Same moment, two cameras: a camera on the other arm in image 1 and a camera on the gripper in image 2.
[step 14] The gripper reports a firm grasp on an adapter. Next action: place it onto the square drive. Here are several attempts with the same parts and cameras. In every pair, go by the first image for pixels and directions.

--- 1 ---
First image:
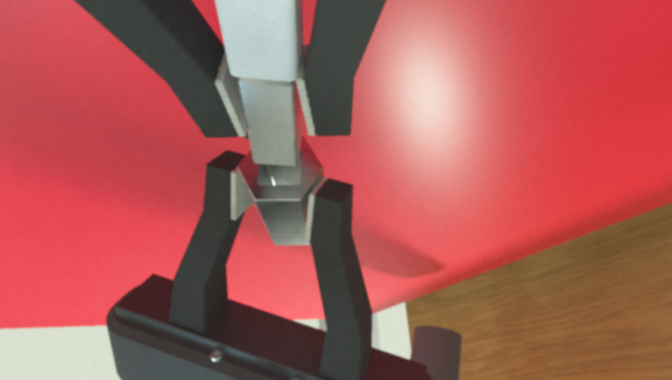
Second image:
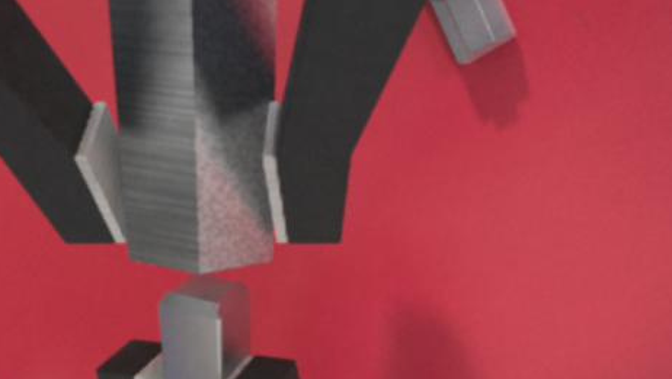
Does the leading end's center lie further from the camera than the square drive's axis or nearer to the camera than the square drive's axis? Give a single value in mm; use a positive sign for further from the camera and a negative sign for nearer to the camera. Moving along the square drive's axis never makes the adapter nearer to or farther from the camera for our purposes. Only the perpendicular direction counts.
0.0

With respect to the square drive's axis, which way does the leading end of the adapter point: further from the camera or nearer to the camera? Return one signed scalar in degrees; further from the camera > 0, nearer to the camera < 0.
-6

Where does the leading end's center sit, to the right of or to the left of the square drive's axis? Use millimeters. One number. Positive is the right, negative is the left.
-0.1

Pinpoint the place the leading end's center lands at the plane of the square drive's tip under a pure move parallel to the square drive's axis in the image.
[278, 151]

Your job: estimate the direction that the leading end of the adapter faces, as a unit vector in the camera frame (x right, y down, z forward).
[0.06, -0.47, -0.88]

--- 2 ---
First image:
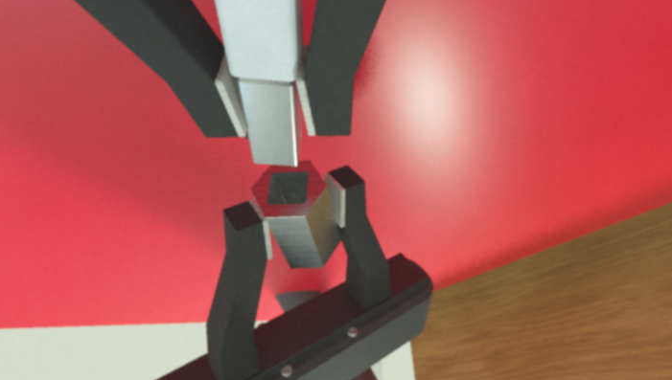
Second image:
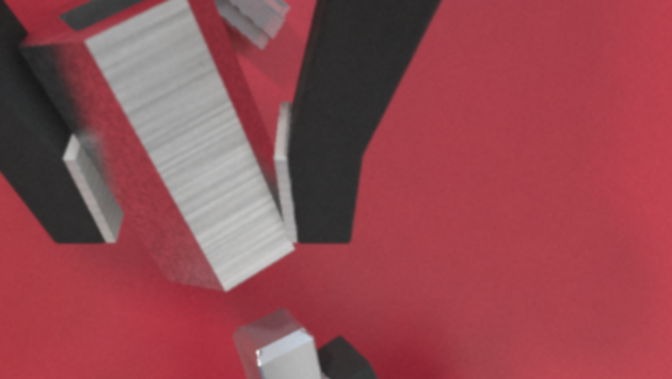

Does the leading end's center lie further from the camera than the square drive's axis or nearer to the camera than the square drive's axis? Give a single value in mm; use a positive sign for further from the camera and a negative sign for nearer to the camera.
0.3

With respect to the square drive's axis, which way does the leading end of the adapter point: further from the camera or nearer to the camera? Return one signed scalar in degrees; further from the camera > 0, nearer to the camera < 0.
2

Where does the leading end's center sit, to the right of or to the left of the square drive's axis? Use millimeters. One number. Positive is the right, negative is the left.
1.8

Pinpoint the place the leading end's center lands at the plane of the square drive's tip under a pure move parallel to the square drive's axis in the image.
[284, 150]

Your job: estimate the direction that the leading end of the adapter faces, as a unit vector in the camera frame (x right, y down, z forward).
[-0.05, -0.58, -0.82]
